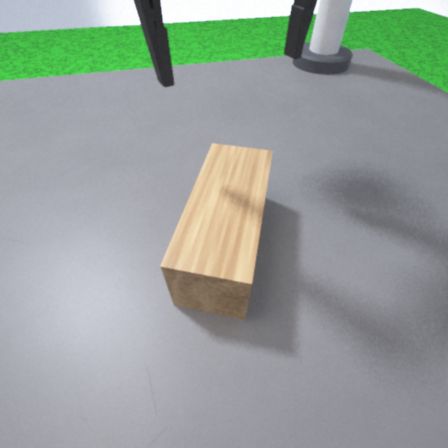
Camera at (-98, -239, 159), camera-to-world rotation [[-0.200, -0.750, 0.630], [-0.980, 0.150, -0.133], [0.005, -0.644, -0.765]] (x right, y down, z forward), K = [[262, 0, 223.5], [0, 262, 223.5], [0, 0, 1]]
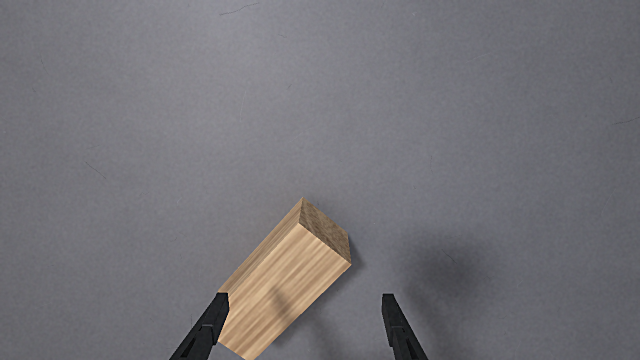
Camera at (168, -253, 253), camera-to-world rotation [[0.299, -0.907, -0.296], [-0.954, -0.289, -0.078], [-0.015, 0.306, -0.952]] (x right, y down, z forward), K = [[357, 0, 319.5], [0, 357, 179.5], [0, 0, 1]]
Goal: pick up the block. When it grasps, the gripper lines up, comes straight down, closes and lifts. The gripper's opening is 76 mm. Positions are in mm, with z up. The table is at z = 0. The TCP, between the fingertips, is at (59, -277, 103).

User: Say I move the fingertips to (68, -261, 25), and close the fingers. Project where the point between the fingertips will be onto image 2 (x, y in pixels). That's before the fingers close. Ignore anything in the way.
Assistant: (292, 213)

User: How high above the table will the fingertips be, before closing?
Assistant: 25 mm

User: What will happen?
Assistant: It slips out as the fingers close.

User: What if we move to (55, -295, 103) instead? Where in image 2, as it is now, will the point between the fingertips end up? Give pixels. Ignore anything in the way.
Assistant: (335, 316)
